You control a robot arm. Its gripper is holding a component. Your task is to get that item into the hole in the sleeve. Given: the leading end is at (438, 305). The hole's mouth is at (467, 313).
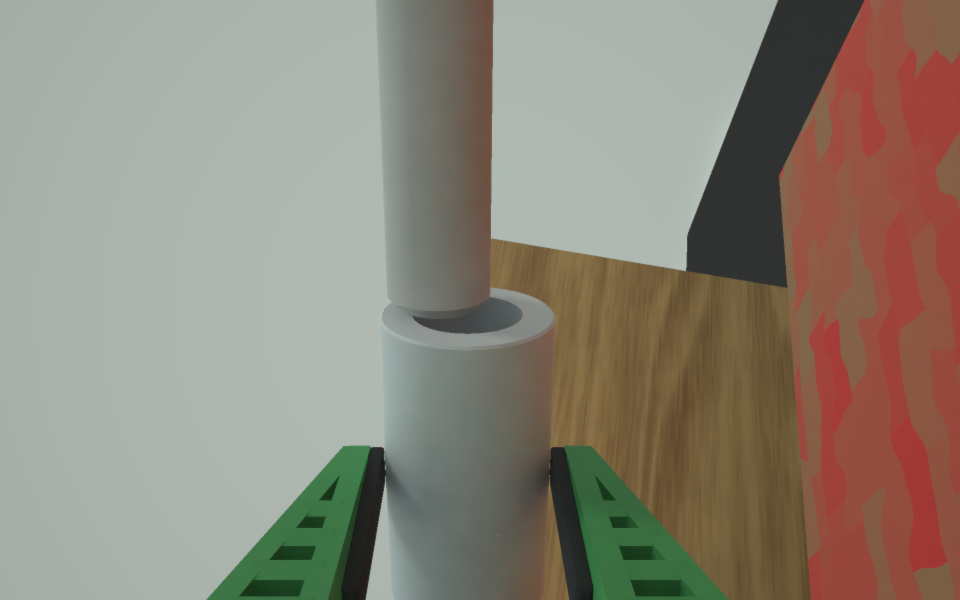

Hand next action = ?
Move the component 4.3 mm right and 3.2 mm to the near side. Then guide it straight in.
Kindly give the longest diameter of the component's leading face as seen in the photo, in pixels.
76 px
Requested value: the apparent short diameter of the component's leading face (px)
26 px
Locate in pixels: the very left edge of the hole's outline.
(412, 313)
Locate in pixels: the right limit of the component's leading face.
(477, 305)
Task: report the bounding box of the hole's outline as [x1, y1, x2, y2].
[412, 295, 522, 333]
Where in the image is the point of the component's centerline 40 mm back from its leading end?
(435, 29)
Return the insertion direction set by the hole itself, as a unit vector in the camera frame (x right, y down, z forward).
[0.00, 0.94, 0.34]
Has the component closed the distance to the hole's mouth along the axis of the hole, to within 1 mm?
yes
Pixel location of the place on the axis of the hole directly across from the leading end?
(467, 312)
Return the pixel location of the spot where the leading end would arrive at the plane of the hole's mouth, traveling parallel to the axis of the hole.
(438, 306)
